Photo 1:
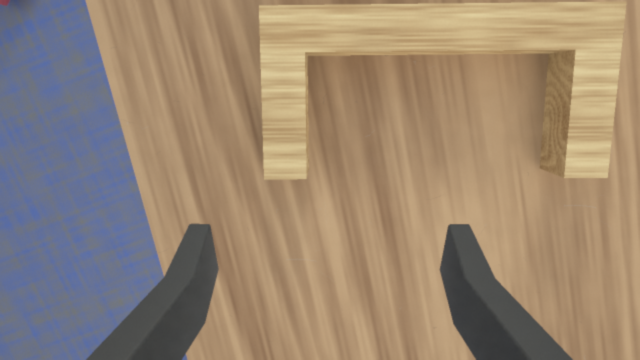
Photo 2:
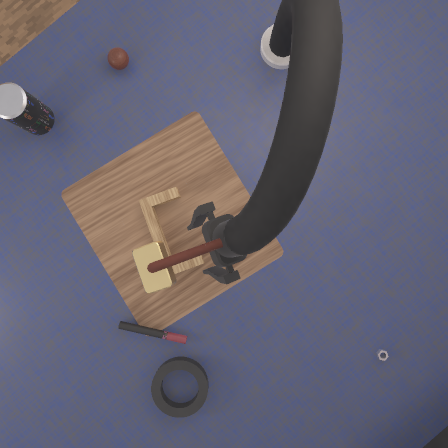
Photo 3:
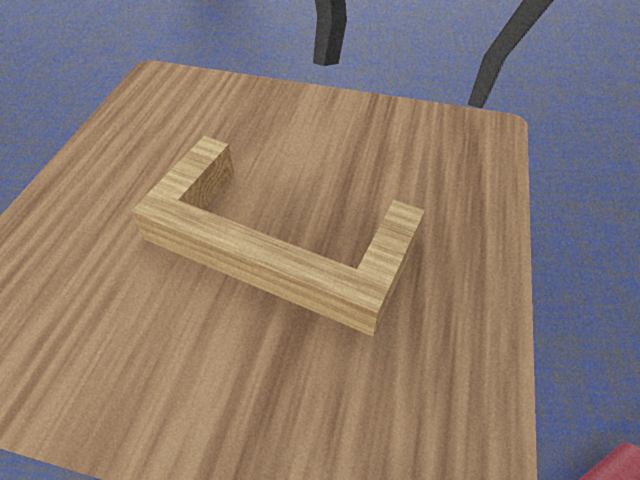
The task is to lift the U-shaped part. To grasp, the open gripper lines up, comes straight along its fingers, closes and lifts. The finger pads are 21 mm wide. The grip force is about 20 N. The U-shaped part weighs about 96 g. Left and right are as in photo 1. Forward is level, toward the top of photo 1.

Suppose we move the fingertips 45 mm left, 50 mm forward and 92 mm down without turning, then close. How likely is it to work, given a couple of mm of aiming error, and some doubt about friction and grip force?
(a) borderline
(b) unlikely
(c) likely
c
